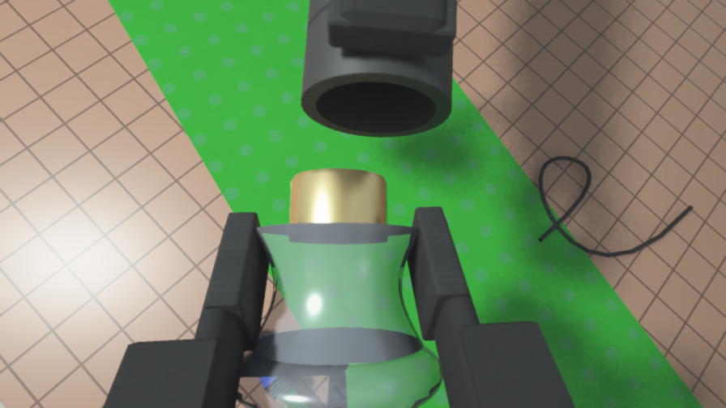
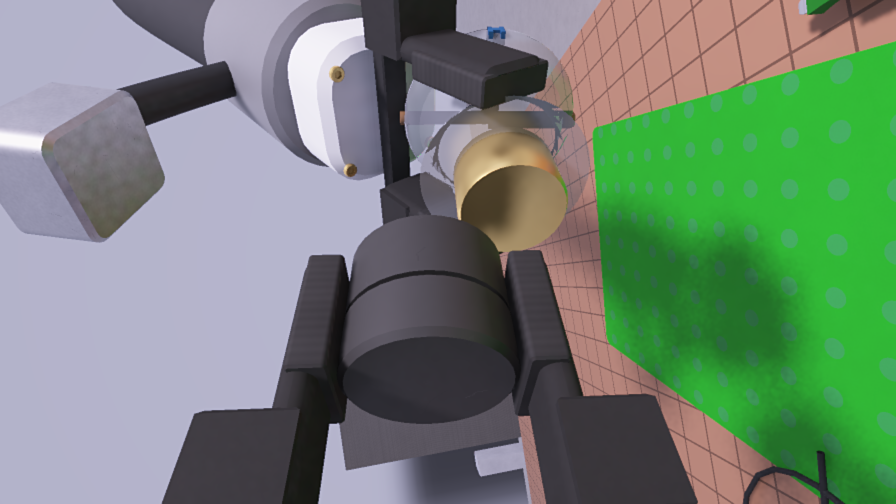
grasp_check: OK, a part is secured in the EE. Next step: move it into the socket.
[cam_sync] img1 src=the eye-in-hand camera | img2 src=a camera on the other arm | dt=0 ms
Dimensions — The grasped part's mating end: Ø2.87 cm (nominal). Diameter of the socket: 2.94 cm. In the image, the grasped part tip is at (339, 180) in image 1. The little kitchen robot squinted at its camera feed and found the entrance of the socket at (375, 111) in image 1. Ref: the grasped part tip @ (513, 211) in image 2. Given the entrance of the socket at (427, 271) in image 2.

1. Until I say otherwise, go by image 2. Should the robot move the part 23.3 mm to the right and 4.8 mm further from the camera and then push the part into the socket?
No. That move goes the wrong way. Tilt the part's back end 3 degrees nearer to the camera, pivoting on its tip. Shift the part 23.3 mm to the left and 4.8 mm further from the camera. Then push it straight in.
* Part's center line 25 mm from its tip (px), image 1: (338, 263)
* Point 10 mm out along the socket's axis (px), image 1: (373, 150)
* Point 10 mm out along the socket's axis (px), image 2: (426, 244)
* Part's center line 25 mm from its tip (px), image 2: (500, 162)
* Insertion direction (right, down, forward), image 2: [0.05, 0.71, -0.70]
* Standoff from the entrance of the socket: 12.8 mm
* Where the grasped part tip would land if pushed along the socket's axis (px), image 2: (521, 246)
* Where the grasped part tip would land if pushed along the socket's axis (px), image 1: (342, 139)
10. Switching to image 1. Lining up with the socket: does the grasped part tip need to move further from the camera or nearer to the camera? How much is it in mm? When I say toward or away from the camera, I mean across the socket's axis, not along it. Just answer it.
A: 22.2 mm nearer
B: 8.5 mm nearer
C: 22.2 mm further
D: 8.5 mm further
A
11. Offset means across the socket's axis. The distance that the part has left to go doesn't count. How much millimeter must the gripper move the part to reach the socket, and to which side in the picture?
8.7 mm to the right
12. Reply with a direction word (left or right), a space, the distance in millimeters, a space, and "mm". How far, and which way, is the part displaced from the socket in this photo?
left 8.7 mm
